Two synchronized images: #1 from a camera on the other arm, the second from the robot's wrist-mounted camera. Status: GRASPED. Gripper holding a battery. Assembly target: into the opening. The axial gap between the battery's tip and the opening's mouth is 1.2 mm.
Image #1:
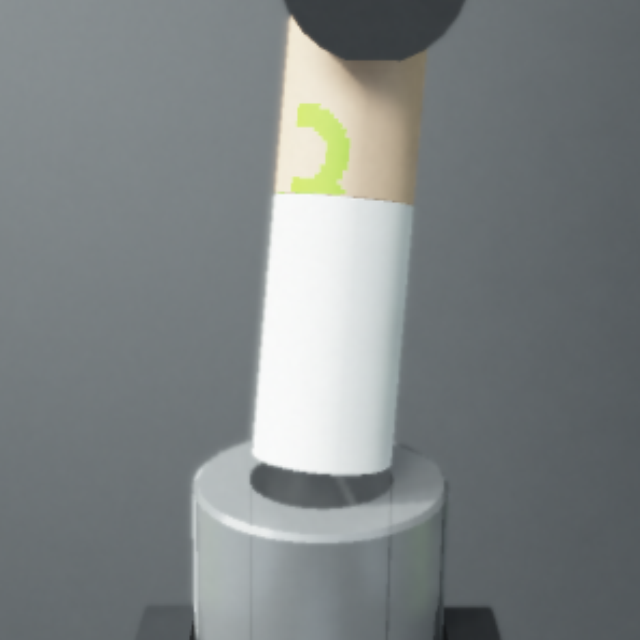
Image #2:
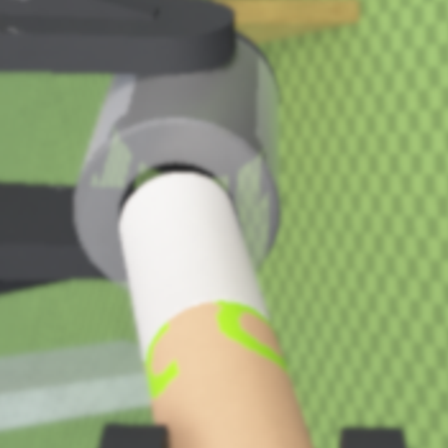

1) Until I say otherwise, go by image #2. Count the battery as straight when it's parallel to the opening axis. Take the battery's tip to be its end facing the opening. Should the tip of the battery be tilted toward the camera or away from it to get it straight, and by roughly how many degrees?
Away from the camera, 2°
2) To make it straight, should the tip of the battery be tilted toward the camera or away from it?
The tip should be tilted 2° away from the camera.
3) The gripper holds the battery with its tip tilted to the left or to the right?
The tip is tilted to the left.
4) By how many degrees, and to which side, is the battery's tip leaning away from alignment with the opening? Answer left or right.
12 degrees, left
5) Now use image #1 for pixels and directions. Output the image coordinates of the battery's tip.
(322, 462)
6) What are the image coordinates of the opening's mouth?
(321, 477)
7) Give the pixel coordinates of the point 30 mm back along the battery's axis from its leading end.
(356, 68)
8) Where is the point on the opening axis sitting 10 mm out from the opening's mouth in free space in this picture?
(323, 351)
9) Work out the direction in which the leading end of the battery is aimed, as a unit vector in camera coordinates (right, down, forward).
[-0.09, 1.00, 0.01]
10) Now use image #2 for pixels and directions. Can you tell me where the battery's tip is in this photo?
(177, 221)
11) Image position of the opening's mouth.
(177, 215)
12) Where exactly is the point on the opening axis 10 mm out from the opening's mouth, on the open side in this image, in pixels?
(168, 269)
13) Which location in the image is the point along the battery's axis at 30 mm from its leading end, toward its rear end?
(234, 443)
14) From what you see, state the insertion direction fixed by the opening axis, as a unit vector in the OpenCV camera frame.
[-0.02, -0.32, 0.95]
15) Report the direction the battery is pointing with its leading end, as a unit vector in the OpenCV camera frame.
[-0.22, -0.37, 0.90]
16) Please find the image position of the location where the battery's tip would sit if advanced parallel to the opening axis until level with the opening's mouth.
(177, 215)
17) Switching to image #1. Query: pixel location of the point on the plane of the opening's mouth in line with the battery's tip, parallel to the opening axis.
(321, 476)
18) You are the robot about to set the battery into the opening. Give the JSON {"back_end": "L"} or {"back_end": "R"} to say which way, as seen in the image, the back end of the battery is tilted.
{"back_end": "R"}
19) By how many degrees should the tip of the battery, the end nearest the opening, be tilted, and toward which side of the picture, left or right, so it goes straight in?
4° to the right
